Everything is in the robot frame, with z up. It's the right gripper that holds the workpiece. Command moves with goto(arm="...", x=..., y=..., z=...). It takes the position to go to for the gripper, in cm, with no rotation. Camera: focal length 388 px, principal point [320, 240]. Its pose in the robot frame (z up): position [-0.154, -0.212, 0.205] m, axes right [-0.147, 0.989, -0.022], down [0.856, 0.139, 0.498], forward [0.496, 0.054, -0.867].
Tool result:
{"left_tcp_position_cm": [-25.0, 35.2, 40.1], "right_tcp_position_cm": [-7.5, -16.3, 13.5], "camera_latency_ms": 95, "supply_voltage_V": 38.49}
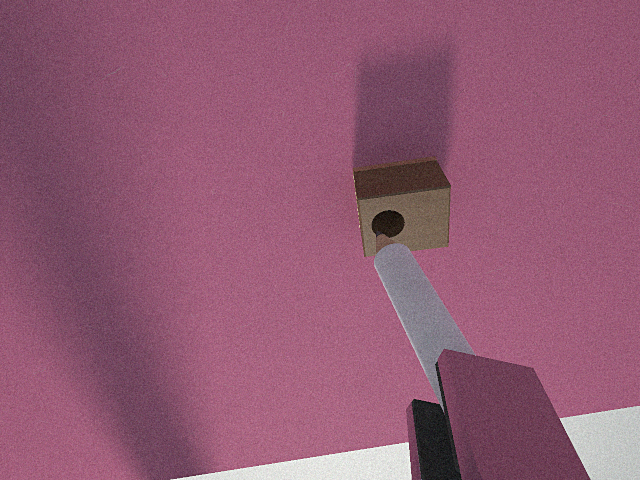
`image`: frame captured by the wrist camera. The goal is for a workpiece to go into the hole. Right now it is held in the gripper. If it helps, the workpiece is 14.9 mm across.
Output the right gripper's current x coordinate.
-7.5 cm
